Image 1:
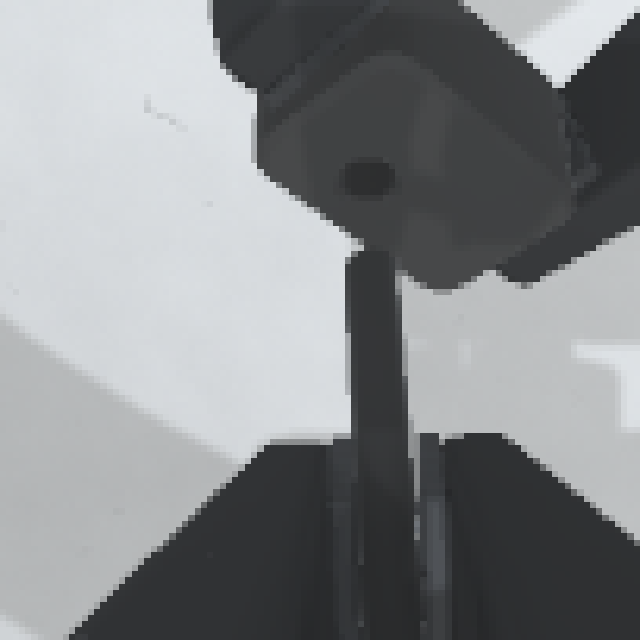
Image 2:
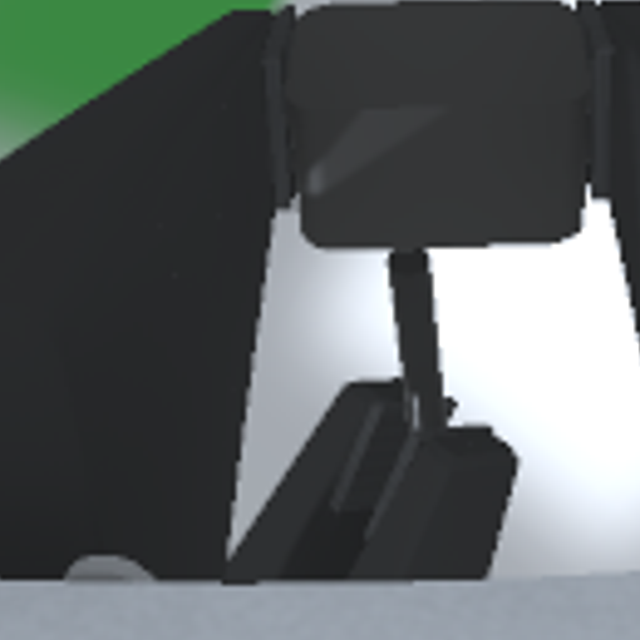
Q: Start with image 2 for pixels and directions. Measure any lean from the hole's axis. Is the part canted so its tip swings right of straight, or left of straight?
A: Left
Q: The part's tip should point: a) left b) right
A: b
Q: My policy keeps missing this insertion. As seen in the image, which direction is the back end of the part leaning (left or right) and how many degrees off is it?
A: Right, 2 degrees
